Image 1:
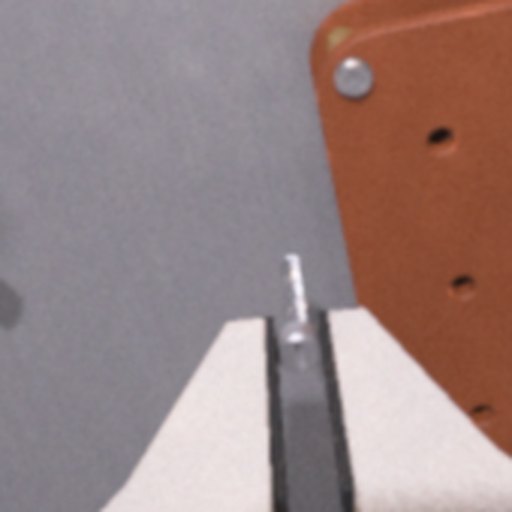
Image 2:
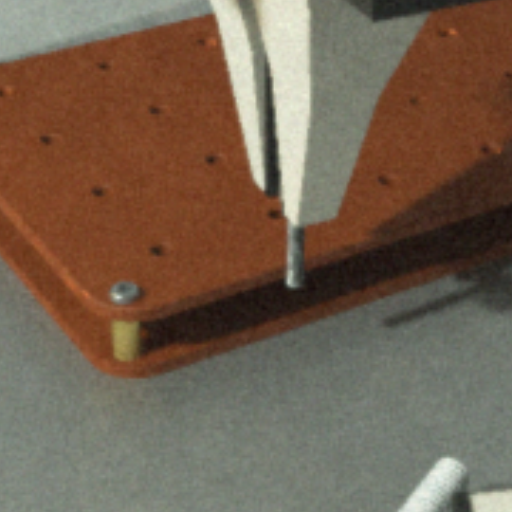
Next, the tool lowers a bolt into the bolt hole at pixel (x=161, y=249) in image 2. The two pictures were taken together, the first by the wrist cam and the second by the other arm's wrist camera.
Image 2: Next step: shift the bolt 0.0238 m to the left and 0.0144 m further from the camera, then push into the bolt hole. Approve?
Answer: Yes. It's already straight, so go ahead.
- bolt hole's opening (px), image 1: [441, 141]
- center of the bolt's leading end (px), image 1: [290, 264]
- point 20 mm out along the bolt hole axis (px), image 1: [475, 218]
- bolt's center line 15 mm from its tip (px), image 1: [297, 330]
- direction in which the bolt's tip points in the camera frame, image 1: [-0.04, -0.38, 0.92]
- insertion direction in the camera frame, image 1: [-0.05, -0.38, 0.92]
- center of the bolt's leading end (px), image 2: [296, 283]
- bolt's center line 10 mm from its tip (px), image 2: [296, 234]
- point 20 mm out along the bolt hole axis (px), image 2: [158, 152]
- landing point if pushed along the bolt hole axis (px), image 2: [296, 290]
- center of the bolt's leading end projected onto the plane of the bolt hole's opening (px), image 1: [290, 258]
